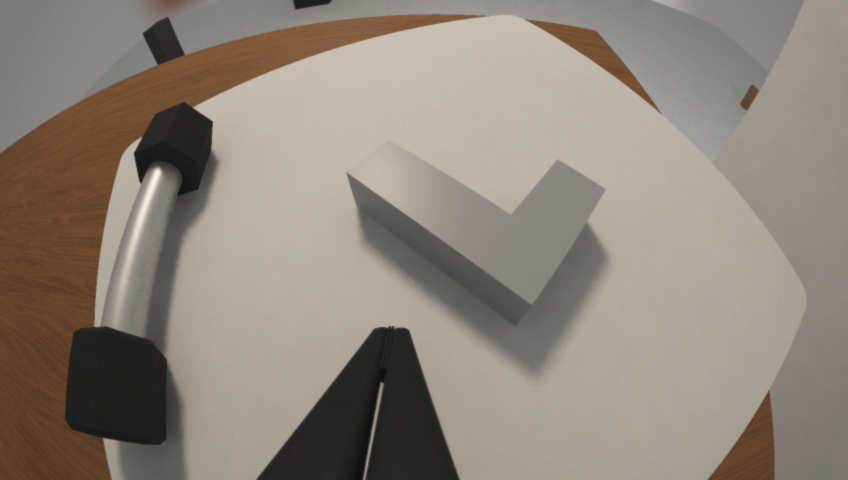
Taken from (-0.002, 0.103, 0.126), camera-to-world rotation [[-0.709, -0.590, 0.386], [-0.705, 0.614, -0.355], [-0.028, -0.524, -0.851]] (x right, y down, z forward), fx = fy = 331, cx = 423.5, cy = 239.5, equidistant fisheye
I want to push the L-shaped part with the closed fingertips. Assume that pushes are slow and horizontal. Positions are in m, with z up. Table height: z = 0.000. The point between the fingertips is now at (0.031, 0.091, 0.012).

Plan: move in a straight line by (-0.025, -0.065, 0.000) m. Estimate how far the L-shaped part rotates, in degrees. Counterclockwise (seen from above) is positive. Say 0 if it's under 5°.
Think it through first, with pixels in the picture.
The push goes from (391, 332) to (552, 259).
In the picture, it goes mostly right.
The center of mass is at (482, 223).
The push's line passes below the center of mass.
Pushing right, below the center of mass, turns it counterclockwise.
Answer: 29
